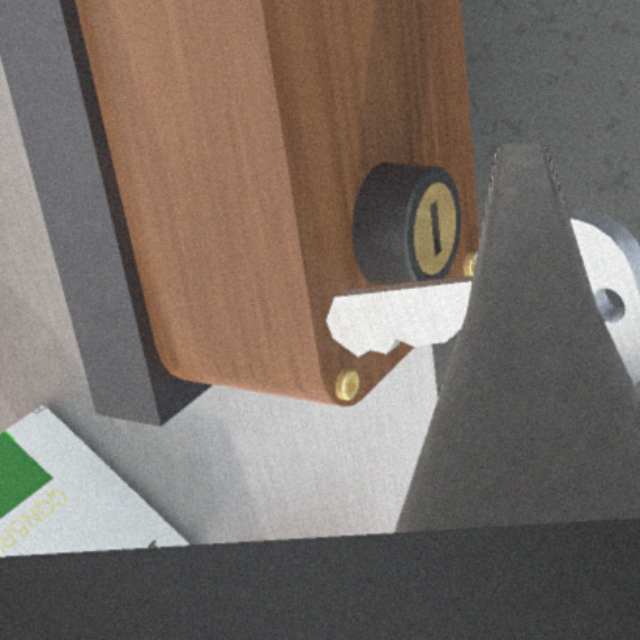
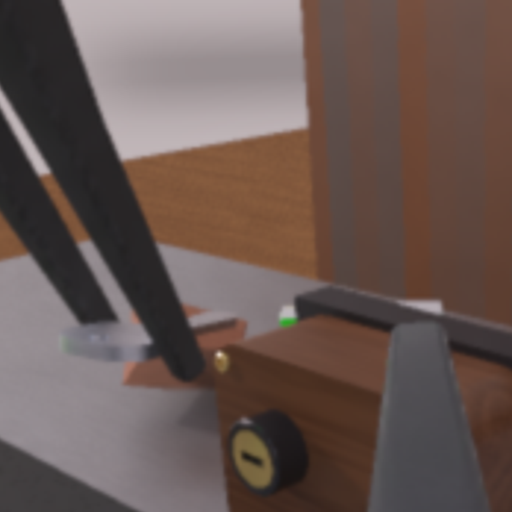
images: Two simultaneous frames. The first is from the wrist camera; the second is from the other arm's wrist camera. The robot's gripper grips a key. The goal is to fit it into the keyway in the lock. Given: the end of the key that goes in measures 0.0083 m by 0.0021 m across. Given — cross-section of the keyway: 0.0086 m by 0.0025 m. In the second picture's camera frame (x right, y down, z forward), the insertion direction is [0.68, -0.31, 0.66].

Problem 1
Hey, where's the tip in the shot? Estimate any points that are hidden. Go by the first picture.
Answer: [335, 325]
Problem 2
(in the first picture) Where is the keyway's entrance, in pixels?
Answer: [435, 228]
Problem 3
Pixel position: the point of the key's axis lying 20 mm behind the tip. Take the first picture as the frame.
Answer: [456, 314]
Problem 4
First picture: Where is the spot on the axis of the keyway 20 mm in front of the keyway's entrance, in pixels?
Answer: [556, 241]
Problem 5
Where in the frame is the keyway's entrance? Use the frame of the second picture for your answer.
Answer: [252, 459]
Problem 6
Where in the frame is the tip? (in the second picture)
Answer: [229, 317]
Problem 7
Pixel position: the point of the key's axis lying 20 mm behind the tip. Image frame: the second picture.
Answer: [171, 330]
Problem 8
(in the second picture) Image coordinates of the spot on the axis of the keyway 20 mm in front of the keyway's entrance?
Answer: [182, 487]
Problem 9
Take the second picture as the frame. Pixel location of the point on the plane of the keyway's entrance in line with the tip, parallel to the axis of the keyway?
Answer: [243, 313]
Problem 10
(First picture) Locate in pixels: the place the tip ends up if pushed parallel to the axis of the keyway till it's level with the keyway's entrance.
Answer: [308, 322]
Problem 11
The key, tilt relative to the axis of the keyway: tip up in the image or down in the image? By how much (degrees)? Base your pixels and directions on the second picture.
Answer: 1.1° down
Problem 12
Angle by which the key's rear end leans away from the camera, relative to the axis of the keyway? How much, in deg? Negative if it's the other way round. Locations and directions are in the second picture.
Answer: -19.0
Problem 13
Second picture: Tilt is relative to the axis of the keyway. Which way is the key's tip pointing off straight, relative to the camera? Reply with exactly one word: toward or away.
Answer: away
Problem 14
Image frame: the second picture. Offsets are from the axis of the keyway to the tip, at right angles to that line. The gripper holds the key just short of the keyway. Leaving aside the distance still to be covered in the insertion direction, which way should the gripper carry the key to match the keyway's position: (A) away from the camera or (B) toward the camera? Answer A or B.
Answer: A
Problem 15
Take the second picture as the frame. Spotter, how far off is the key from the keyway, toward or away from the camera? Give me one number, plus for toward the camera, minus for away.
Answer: +17.1 mm
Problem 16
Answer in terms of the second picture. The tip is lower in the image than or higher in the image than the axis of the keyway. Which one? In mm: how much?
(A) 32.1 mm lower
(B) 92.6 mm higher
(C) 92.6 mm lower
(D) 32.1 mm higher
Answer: D
